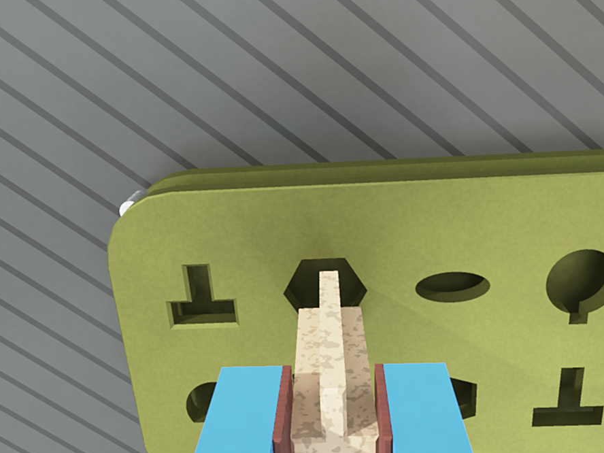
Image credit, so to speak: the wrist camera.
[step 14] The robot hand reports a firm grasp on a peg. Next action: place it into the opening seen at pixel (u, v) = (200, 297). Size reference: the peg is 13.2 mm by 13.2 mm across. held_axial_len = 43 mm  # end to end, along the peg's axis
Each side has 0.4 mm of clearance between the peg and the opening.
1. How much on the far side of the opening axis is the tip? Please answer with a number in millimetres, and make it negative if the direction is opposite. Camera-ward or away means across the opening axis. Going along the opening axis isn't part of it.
-7
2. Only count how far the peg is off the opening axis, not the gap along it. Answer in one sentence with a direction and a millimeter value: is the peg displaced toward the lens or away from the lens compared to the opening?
It is displaced 7 mm toward the lens.
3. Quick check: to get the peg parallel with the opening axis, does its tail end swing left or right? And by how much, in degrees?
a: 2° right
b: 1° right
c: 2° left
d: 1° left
c
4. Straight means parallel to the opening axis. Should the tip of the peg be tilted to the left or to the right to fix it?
The tip should be tilted to the right.
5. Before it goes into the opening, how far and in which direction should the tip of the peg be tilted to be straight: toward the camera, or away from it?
2° toward the camera
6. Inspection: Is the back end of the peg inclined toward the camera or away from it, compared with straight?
The back end is inclined 2° toward the camera.
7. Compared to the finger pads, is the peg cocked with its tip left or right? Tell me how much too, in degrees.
Left, 1°
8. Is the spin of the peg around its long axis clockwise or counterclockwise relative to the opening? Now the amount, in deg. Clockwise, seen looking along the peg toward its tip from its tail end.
Clockwise, 1°
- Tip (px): (329, 298)
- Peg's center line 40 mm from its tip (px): (333, 414)
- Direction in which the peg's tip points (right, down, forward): [-0.01, -0.35, 0.94]
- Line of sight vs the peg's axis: 26°
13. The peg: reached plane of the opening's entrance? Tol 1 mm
Yes
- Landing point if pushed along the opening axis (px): (329, 297)
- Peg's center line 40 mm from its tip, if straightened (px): (324, 418)
